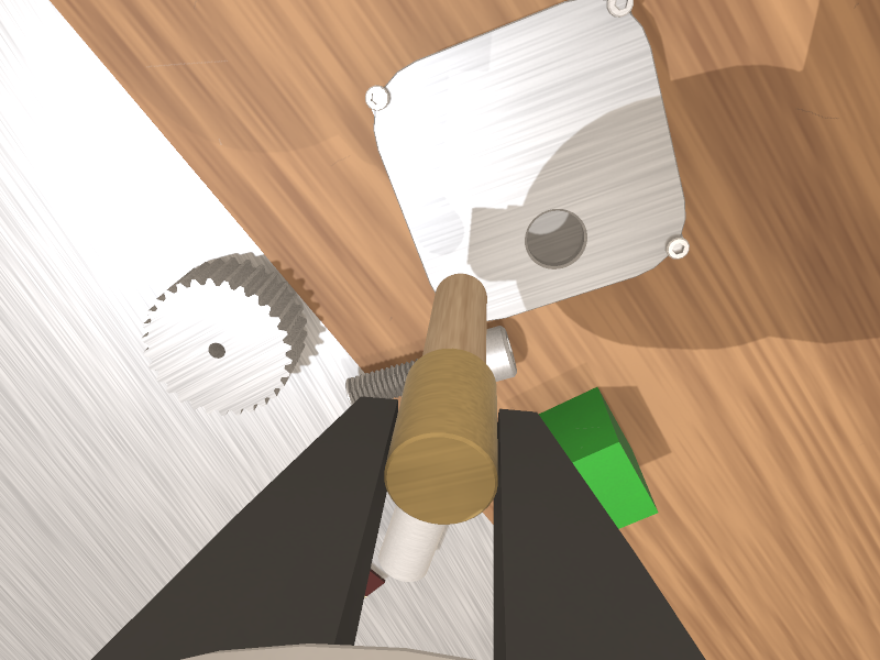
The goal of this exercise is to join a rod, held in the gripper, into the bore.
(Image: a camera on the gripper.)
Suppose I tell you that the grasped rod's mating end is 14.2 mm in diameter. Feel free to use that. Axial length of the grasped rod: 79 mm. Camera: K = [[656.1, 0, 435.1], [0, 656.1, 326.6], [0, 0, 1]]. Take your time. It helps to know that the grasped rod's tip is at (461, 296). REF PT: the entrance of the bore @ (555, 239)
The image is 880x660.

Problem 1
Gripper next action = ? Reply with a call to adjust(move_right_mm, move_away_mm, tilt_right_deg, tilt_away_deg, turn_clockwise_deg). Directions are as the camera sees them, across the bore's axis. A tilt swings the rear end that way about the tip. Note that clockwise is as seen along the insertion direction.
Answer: adjust(29.8, -1.4, 3, -2, 0)
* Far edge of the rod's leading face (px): (466, 315)
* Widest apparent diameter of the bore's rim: 58 px
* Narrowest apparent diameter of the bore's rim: 54 px
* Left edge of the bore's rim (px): (527, 245)
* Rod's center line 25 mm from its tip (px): (456, 336)
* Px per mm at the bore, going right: 3.3
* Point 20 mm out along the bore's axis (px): (565, 259)
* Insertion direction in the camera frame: [0.04, -0.39, 0.92]
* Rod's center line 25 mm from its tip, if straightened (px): (460, 333)
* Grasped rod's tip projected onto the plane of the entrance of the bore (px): (461, 265)
